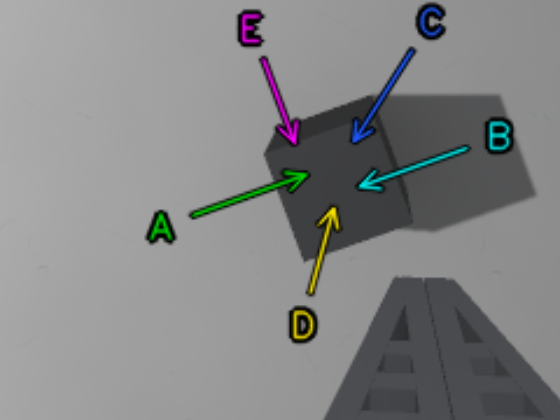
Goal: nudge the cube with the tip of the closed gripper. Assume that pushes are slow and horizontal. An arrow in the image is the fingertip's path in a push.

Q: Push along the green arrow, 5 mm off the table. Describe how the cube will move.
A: It slides along with almost no turn.
